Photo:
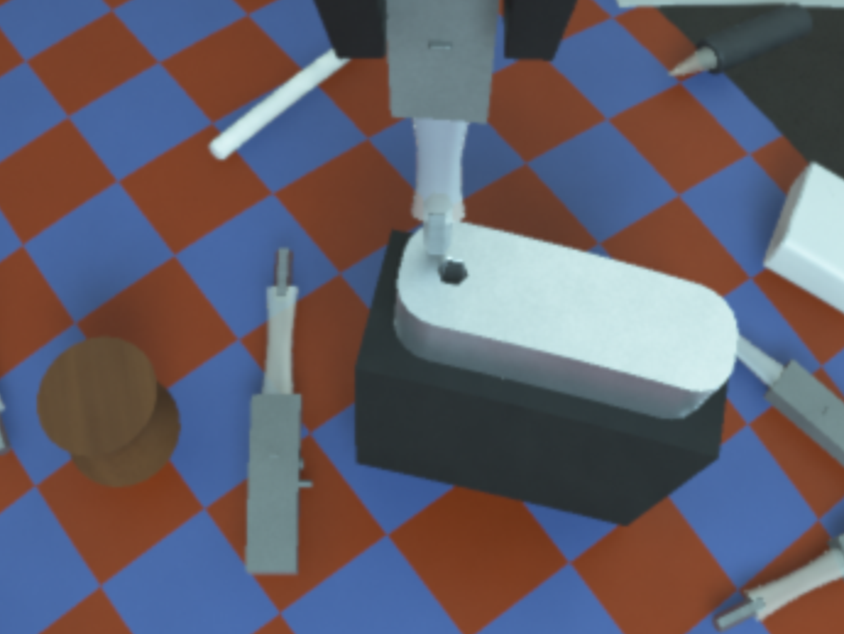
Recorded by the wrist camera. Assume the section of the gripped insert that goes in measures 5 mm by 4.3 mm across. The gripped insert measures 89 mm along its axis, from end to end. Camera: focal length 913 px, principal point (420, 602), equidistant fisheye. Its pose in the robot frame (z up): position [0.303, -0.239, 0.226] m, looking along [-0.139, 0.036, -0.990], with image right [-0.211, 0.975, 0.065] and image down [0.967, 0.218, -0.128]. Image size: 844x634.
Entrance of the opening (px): (452, 271)
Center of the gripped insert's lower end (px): (436, 244)
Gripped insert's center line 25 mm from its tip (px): (438, 170)
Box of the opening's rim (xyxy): [437, 258, 467, 285]
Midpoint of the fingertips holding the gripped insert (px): (445, 1)
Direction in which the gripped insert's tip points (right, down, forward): [0.00, 0.09, 1.00]
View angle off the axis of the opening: 29°
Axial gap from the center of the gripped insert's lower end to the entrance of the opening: 2.4 mm
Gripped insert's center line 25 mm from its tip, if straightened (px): (450, 165)
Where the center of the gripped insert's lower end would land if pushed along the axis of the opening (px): (435, 251)
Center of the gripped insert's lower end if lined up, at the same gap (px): (453, 265)
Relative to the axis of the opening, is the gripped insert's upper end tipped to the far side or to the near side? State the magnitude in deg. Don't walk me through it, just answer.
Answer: 3° to the near side
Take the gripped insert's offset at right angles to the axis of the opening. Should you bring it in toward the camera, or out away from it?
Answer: In toward the camera
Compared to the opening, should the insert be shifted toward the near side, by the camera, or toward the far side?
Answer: Toward the near side, 3.6 mm.
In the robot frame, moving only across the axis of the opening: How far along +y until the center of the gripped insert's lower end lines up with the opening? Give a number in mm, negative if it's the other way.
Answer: 3.8
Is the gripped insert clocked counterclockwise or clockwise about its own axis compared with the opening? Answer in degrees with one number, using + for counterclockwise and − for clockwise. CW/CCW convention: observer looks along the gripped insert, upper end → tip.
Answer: 7
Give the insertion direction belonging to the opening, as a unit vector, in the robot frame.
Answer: [0.00, 0.00, -1.00]
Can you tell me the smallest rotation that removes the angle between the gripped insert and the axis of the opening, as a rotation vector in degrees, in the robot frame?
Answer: [-3, -3, 0]
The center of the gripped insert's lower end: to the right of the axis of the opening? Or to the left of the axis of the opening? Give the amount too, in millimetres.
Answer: 3.6 mm left
